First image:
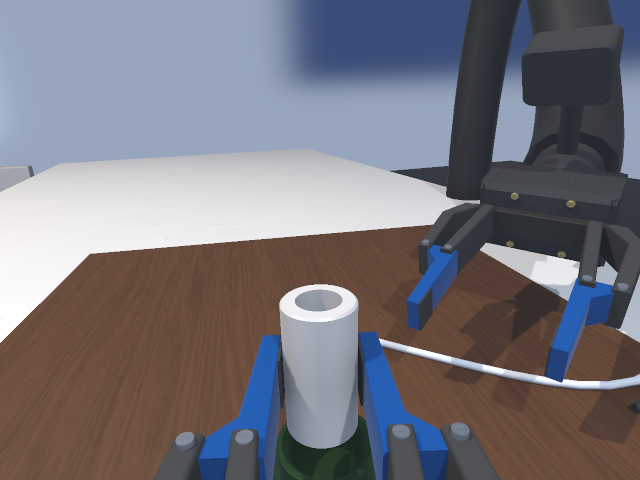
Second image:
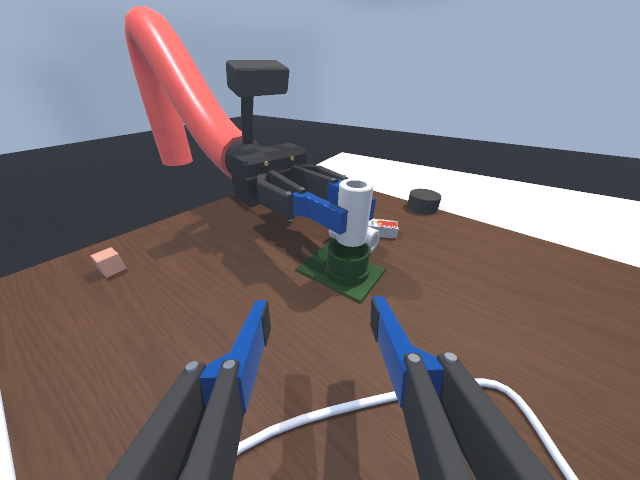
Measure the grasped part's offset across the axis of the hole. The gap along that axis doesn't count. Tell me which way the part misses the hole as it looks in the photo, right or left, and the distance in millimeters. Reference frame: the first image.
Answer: Left, 2 millimeters
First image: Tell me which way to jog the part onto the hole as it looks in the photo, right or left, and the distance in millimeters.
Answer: Right, 2 millimeters
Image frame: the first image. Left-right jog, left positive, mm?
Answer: -2 mm
